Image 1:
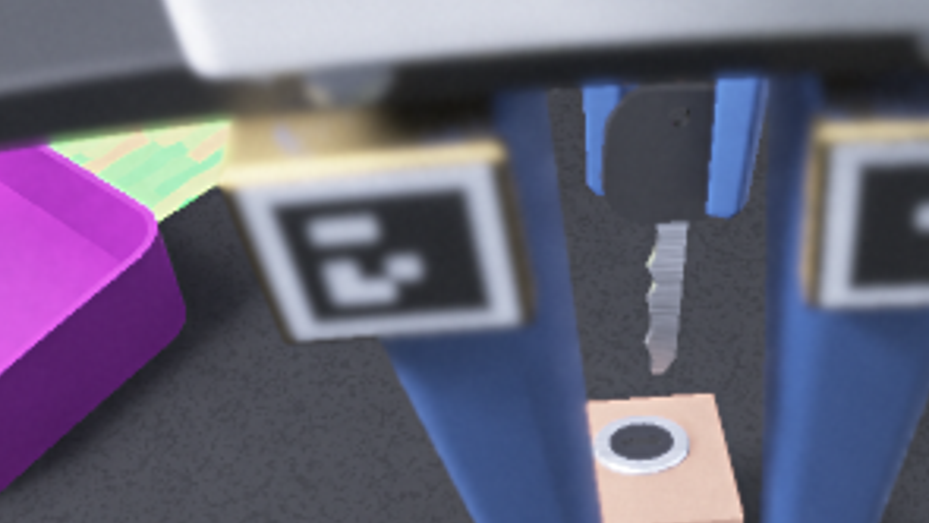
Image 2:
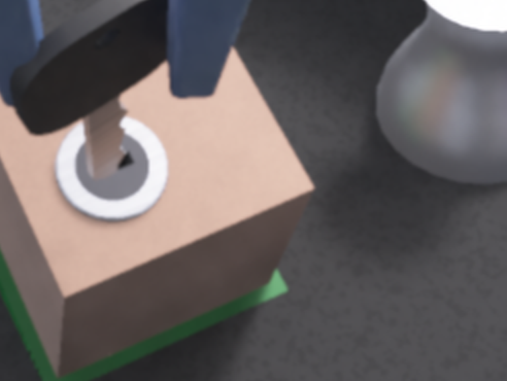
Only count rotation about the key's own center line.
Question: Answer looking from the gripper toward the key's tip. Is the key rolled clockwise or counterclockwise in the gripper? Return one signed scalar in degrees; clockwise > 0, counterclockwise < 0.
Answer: -31
